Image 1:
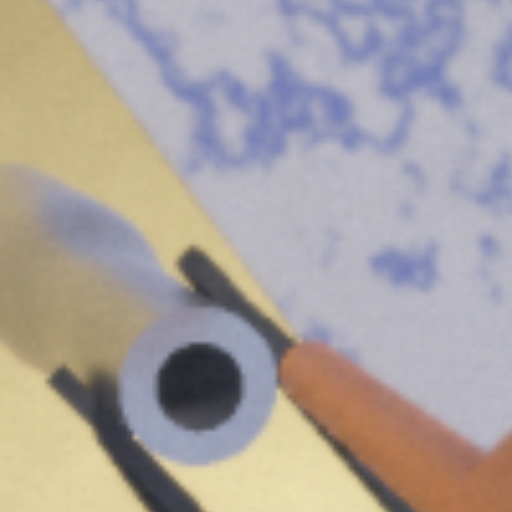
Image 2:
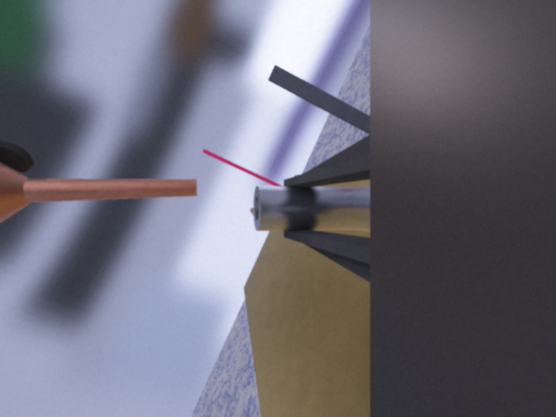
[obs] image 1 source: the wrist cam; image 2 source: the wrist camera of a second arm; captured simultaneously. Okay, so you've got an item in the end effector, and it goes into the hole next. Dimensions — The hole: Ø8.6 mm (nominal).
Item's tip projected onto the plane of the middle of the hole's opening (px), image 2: (256, 188)
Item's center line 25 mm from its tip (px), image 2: (112, 189)
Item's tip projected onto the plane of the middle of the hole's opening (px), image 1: (245, 331)

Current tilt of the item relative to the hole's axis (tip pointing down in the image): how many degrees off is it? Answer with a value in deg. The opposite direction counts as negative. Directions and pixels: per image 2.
-2
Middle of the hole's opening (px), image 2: (256, 208)
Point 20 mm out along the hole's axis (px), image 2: (195, 208)
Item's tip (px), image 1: (310, 371)

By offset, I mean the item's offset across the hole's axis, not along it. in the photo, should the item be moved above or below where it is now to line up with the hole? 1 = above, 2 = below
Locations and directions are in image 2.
2

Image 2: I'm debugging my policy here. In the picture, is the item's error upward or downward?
Upward
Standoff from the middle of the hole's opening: 19.8 mm
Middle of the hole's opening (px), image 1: (200, 387)
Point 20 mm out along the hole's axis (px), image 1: (261, 434)
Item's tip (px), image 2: (196, 187)

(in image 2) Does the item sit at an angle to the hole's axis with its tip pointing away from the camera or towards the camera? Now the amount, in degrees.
2° away

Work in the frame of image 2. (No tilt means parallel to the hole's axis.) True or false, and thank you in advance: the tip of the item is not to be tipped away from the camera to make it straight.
True
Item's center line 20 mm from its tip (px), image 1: (389, 434)

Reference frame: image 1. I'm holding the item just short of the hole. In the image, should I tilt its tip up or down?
Down

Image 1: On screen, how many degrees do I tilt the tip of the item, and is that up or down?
3°, down

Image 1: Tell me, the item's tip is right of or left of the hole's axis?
Right

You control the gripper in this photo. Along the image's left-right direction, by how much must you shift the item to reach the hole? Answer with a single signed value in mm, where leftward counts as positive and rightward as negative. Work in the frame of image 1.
+4.8 mm
